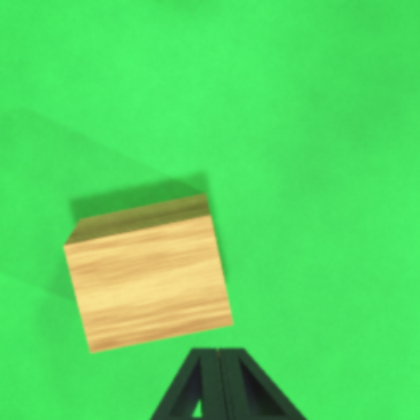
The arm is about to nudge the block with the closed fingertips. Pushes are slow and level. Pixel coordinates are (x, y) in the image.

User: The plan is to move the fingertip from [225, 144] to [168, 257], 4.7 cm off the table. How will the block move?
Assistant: It slides, and turns clockwise by about 10° (seen from above).
